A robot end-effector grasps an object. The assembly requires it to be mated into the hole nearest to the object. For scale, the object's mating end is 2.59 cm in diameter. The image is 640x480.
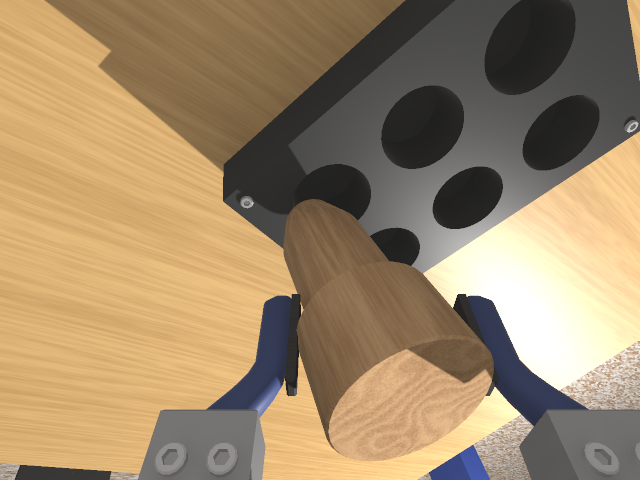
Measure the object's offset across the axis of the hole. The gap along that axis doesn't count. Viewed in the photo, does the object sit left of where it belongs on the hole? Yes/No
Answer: Yes

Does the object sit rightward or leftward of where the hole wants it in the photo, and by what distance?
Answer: Leftward, 9.6 mm

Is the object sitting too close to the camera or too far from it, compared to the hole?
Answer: Too far

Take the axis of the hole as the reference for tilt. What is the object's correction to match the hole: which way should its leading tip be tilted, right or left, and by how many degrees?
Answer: Right, 7 degrees

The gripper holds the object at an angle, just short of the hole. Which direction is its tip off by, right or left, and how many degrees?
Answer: Left, 7 degrees

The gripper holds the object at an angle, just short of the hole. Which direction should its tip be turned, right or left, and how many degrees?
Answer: Right, 7 degrees

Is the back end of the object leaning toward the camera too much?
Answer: Yes

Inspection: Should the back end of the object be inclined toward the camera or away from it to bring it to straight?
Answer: The back end should be inclined 5° away from the camera.

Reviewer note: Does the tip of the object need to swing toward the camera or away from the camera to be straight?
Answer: The tip needs to swing 5° toward the camera.
